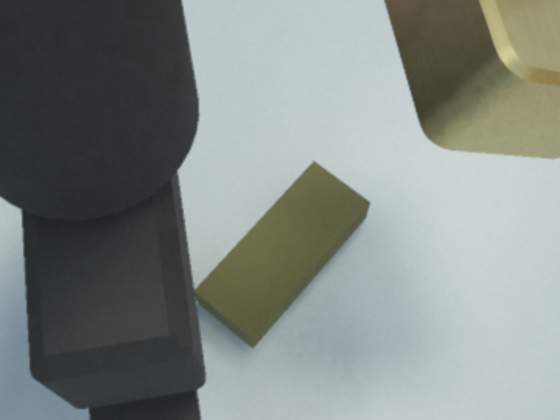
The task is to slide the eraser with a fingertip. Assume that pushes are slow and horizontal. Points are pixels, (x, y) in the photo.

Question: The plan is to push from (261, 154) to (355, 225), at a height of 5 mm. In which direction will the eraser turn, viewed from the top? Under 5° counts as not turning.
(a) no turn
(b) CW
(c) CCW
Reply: b
